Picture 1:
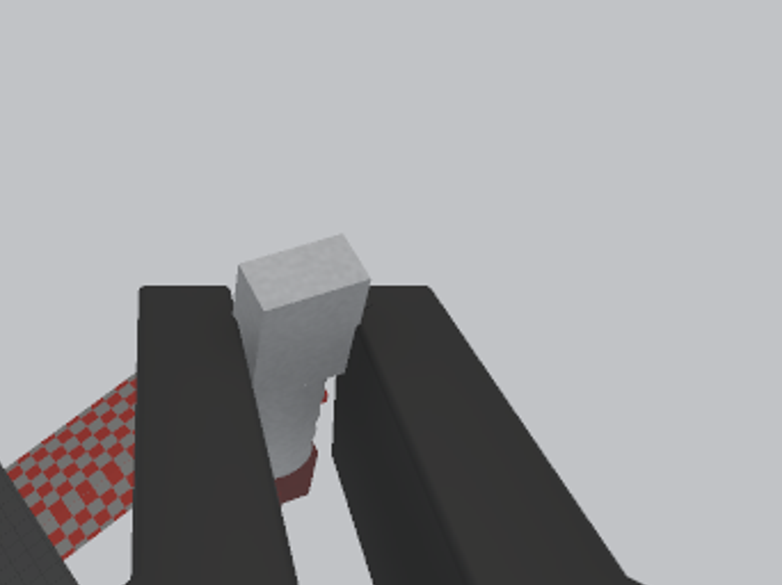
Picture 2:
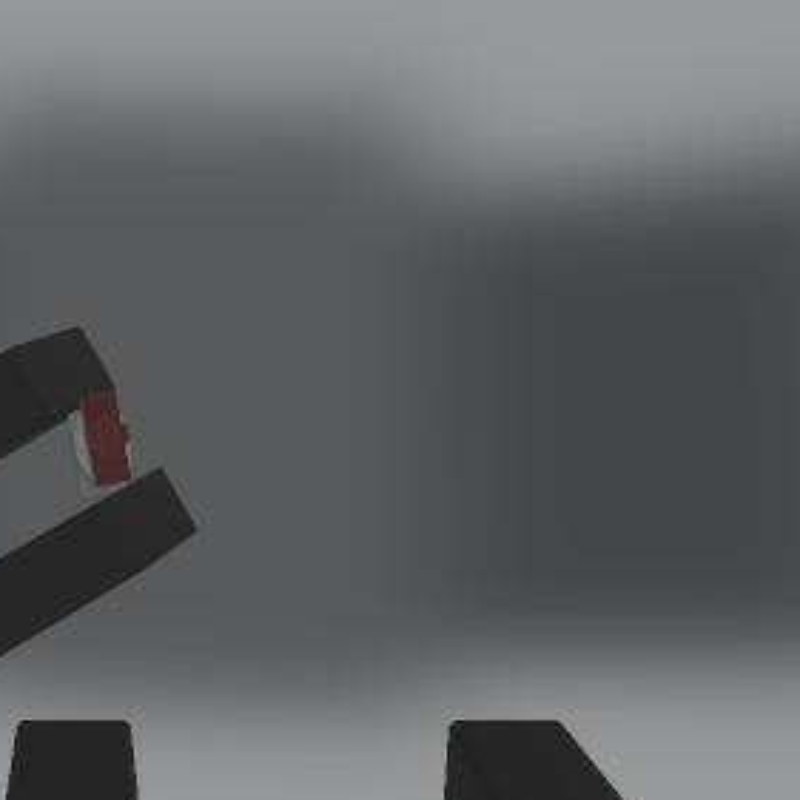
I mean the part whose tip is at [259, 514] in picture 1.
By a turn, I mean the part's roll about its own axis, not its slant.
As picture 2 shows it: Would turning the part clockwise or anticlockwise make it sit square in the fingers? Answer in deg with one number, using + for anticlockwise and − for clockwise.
19.4
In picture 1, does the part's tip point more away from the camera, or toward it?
Away
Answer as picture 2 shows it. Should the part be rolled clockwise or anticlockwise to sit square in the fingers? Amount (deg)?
19.4° anticlockwise
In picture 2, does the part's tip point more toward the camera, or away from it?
Toward
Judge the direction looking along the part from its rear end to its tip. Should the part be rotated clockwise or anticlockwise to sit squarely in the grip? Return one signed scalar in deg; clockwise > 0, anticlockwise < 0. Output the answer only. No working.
19.4
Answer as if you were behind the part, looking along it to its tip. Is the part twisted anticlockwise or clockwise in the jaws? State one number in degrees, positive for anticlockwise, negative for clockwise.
19.4
